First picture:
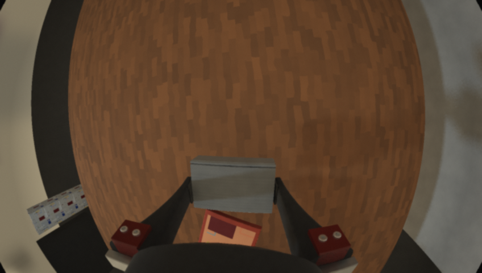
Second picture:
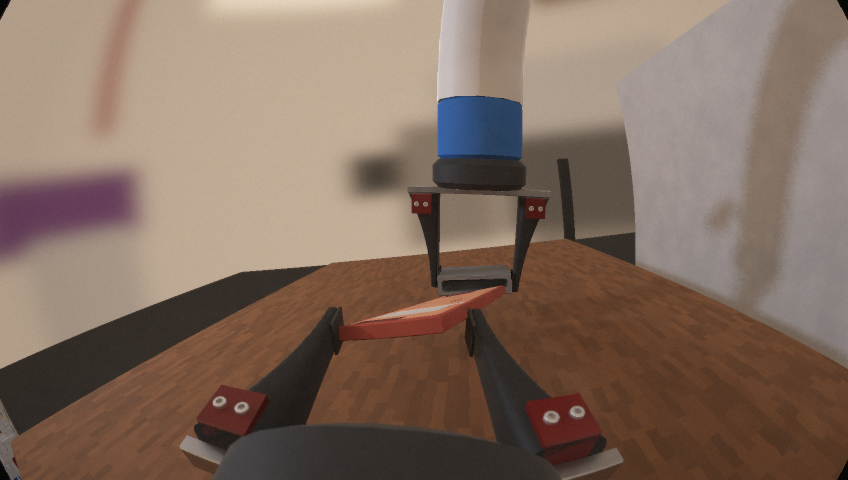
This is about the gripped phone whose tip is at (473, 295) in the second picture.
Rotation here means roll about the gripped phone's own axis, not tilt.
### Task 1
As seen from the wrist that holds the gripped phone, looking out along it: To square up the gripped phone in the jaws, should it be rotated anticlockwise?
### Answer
no
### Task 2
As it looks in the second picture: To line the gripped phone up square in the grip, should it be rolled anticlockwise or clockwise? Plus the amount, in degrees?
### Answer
12 degrees clockwise
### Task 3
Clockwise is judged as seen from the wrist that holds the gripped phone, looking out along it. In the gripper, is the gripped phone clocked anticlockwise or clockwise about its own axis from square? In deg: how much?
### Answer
12 degrees anticlockwise
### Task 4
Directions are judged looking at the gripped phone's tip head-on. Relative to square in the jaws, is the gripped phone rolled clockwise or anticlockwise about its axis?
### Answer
clockwise
